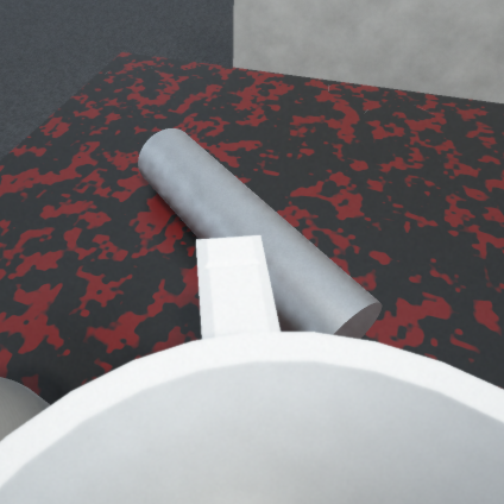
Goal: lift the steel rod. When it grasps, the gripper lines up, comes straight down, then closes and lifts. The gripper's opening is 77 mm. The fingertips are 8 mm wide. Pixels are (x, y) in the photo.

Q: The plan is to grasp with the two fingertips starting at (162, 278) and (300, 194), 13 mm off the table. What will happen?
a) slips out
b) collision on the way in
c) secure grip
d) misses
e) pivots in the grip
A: c
